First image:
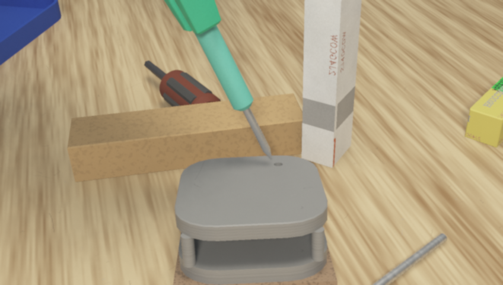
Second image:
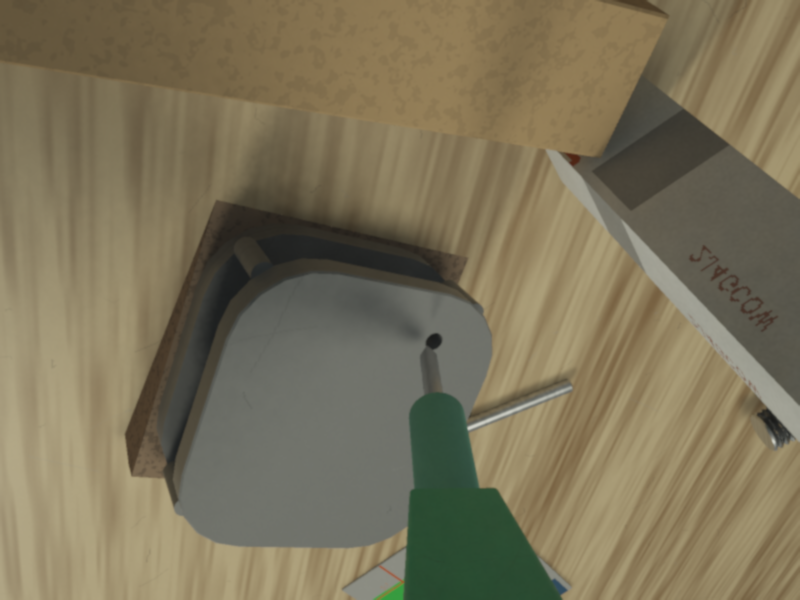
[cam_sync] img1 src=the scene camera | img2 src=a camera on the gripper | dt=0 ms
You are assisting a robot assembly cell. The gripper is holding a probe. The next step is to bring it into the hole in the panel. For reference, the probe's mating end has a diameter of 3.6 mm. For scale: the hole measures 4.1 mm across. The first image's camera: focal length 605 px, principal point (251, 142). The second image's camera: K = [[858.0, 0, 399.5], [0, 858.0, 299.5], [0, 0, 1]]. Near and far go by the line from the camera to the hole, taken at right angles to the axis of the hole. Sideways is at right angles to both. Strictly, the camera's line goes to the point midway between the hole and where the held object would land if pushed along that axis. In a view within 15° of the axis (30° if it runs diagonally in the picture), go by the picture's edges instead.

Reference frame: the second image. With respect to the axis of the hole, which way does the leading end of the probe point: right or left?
right

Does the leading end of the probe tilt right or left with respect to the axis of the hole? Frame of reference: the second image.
right

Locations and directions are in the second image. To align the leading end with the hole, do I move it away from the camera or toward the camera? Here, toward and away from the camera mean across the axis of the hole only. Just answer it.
away

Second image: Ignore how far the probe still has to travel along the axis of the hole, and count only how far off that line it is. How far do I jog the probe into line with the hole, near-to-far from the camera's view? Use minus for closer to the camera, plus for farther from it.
+3 mm

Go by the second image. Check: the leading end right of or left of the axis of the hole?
left

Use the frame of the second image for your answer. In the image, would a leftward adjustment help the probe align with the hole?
No

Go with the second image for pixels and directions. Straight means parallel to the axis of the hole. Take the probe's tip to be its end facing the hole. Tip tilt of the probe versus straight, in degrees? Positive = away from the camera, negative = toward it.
+19°

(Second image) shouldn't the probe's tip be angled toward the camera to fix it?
yes
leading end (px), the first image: (271, 159)
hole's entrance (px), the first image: (278, 164)
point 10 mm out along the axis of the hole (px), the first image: (277, 144)
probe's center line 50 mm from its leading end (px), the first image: (223, 64)
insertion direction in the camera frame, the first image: [0.04, 0.93, 0.37]
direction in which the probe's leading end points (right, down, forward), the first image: [0.42, 0.82, 0.38]
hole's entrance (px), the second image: (433, 341)
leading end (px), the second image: (427, 346)
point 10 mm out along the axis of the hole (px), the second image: (455, 364)
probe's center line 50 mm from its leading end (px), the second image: (445, 480)
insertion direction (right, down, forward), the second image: [-0.40, -0.43, 0.81]
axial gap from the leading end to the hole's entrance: 3 mm
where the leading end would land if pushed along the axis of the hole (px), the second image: (421, 340)
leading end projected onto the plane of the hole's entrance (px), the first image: (271, 164)

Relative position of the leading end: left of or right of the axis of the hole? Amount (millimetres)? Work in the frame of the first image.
left, 3 mm

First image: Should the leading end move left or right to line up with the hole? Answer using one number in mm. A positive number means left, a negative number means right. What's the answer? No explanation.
-3
